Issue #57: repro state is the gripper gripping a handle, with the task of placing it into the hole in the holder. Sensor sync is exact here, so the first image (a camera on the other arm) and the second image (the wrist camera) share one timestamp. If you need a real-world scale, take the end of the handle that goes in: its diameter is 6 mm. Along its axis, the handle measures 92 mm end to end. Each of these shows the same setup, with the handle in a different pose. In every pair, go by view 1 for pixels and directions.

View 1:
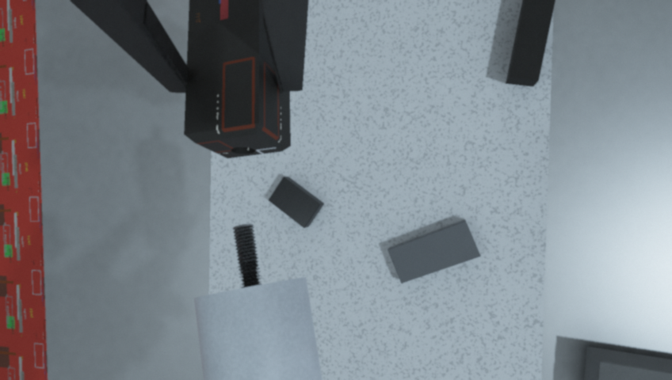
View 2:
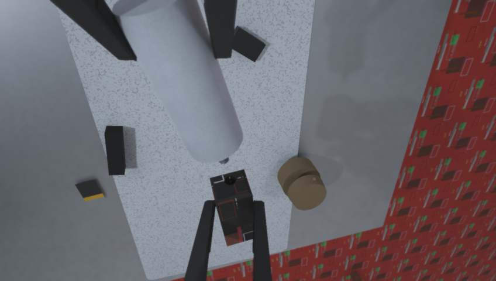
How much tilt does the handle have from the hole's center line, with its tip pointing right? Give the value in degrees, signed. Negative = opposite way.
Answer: -8.1
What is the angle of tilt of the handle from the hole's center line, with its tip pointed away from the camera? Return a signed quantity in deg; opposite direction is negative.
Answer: 2.5
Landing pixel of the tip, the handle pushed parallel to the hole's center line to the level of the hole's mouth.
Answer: [243, 147]
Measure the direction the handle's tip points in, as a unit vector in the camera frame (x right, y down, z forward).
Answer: [-0.18, -0.96, 0.21]

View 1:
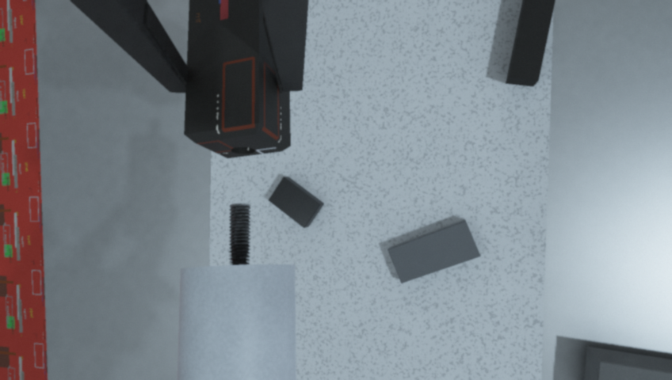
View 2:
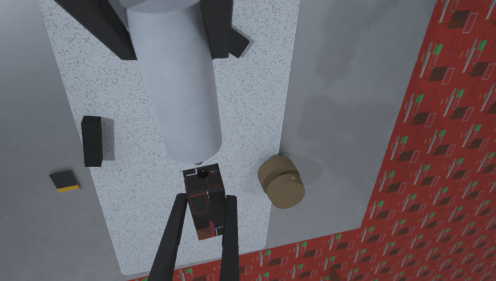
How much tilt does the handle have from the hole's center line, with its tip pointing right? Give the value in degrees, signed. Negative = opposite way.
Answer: 0.0
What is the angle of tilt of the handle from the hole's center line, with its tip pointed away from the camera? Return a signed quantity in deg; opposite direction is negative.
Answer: 0.7
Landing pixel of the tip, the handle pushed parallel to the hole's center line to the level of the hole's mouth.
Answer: [240, 146]
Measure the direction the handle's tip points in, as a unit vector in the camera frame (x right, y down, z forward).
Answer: [-0.04, -0.98, 0.21]
